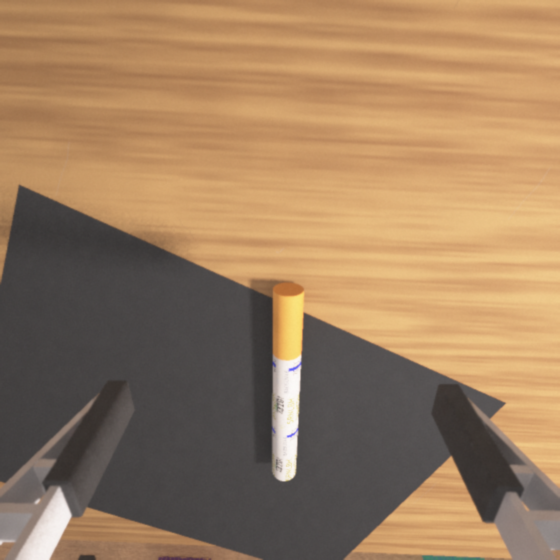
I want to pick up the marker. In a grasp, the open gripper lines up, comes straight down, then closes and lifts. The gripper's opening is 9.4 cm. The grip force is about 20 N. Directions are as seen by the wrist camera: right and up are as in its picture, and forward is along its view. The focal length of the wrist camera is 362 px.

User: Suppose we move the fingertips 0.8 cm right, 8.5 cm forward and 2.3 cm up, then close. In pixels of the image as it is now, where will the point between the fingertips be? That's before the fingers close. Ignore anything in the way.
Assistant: [296, 304]

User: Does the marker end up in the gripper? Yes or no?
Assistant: Yes

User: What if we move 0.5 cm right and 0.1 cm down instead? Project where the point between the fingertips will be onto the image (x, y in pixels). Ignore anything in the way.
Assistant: [297, 401]

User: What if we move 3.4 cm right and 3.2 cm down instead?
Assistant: [391, 499]

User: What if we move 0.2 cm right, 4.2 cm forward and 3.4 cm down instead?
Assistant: [285, 446]

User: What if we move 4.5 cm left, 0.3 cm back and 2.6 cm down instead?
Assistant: [135, 483]

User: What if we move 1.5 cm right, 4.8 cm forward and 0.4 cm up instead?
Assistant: [315, 354]

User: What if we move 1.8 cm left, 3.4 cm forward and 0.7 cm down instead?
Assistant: [237, 388]

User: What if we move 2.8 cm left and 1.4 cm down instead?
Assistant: [193, 442]
